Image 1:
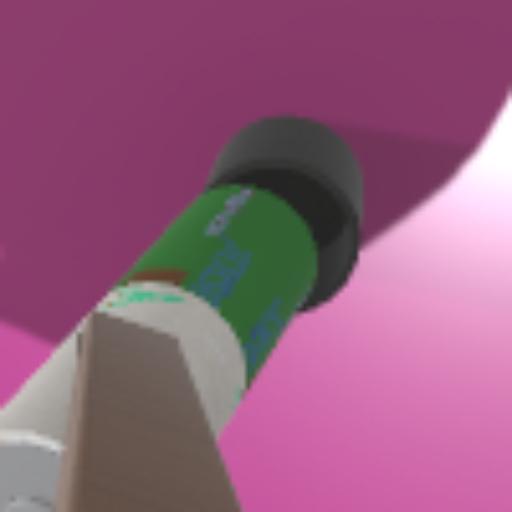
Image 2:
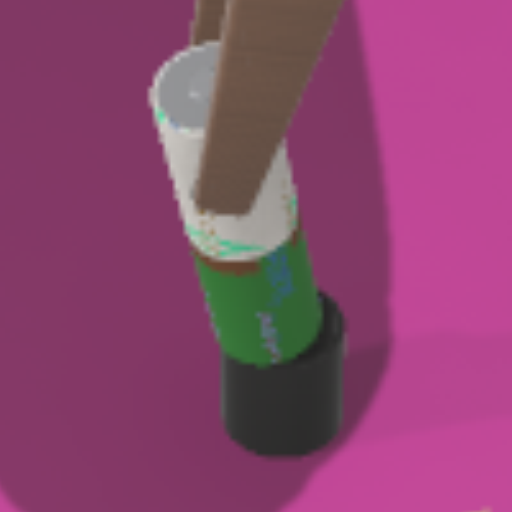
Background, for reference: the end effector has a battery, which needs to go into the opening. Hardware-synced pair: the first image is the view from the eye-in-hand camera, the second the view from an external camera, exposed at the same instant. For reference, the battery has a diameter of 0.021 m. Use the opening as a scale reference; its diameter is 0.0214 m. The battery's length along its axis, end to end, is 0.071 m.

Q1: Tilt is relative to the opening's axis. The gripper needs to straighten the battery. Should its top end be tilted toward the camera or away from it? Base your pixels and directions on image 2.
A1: away
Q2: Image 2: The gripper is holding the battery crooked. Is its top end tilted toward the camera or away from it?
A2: toward
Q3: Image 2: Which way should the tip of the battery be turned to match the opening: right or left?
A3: Left
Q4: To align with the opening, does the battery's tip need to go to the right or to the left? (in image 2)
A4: Right
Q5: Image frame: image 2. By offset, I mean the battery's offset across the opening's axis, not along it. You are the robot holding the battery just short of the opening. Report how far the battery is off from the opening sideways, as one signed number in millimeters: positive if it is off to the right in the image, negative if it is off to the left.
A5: -2.9 mm
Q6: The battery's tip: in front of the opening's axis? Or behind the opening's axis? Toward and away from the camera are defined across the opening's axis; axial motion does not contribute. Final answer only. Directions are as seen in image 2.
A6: In front
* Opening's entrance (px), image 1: [274, 239]
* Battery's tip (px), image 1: [245, 253]
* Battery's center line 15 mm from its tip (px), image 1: [211, 297]
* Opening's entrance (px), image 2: [282, 322]
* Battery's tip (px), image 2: [267, 320]
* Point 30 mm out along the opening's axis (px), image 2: [283, 207]
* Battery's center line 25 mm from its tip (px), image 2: [248, 242]
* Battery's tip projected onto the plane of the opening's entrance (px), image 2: [267, 332]
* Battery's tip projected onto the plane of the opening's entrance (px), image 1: [247, 245]
